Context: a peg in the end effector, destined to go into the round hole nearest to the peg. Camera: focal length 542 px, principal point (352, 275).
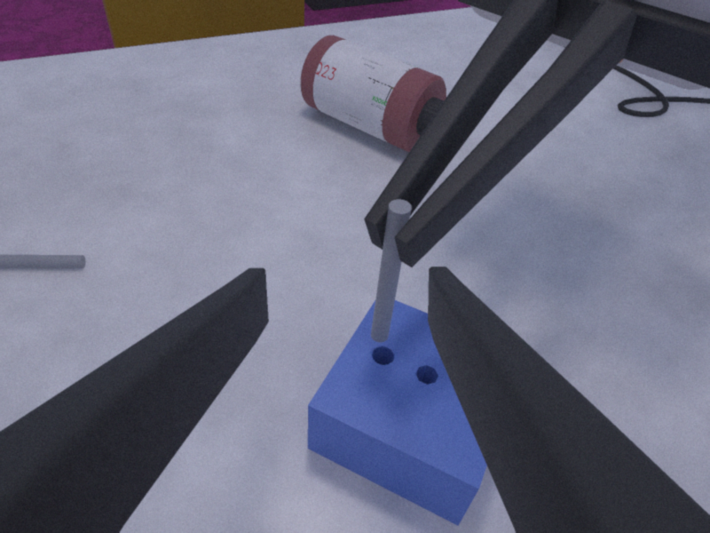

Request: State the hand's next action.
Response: Shift the peg 2.7 mm right and 2.2 mm toward the camera. Then guide it straight in.
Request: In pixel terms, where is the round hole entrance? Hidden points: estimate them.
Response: (383, 355)
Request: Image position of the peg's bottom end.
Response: (379, 335)
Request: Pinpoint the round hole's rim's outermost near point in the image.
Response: (381, 364)
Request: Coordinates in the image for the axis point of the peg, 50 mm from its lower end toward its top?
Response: (394, 240)
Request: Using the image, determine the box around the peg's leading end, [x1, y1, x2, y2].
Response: [370, 328, 388, 342]
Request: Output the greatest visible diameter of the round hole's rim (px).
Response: 22 px
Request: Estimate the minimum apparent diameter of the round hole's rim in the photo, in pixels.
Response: 18 px
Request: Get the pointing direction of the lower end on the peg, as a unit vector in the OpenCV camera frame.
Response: [-0.06, 0.69, 0.72]
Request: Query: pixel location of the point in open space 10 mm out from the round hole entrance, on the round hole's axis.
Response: (385, 340)
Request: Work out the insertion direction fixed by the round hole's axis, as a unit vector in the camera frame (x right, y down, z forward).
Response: [-0.06, 0.69, 0.72]
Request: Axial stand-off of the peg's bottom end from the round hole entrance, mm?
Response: 9.6 mm
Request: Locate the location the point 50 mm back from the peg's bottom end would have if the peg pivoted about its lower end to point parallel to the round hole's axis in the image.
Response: (394, 240)
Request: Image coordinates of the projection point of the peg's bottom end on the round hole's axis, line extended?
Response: (385, 340)
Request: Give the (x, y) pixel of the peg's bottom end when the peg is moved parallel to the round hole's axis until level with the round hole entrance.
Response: (377, 349)
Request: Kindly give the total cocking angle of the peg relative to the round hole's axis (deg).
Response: 0°
